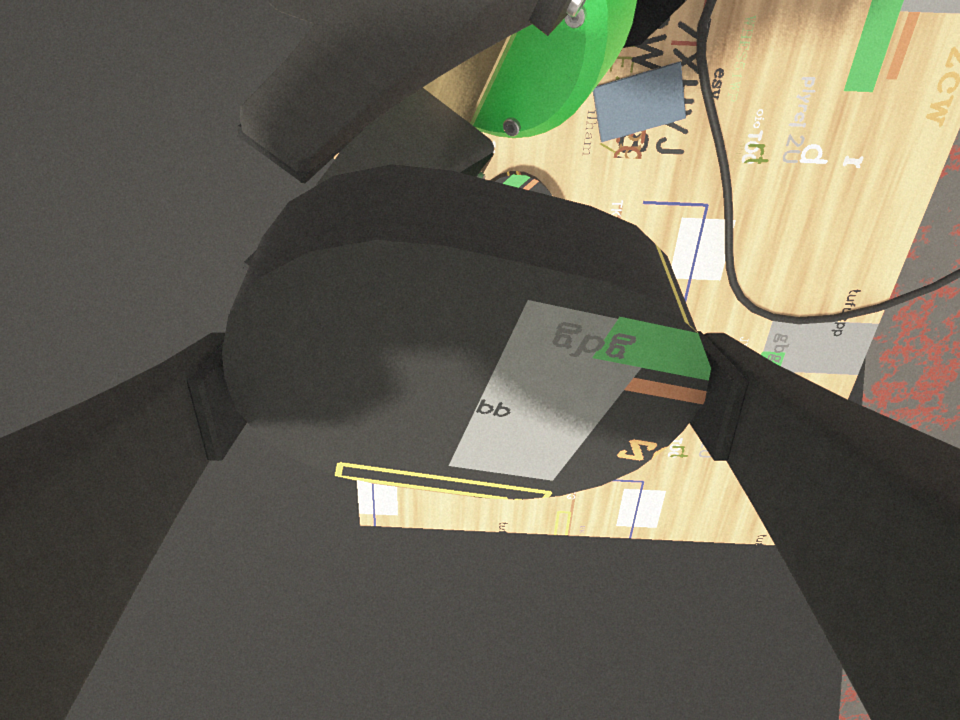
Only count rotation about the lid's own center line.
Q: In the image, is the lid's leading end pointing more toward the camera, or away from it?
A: Away
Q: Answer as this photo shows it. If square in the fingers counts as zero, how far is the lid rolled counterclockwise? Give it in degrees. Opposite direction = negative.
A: -15.3
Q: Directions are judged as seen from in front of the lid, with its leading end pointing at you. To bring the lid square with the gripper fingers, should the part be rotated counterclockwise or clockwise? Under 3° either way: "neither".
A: Clockwise
